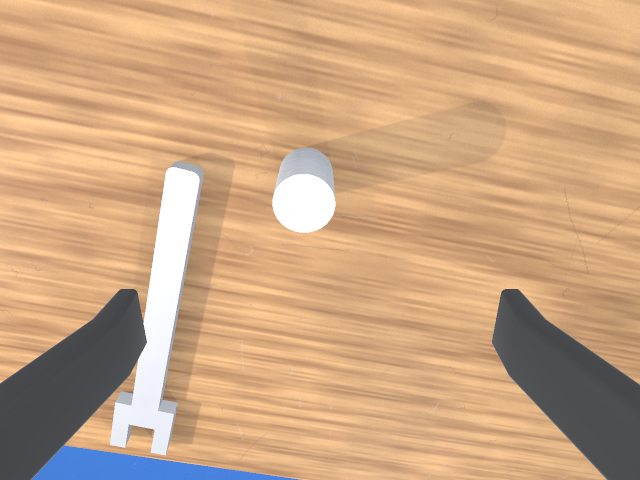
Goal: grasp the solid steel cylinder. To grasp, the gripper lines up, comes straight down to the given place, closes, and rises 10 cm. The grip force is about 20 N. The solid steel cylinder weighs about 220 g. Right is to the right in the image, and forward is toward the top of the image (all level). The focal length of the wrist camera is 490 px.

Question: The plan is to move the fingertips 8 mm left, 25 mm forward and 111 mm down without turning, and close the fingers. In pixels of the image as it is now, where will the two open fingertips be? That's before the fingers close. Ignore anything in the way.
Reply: (191, 144) and (414, 144)

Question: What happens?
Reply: A finger catches its edge, and pushes it aside.

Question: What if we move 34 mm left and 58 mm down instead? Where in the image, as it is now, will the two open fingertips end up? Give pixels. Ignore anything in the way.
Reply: (106, 237) and (369, 237)

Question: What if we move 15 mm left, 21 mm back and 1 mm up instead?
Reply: (106, 373) and (441, 373)
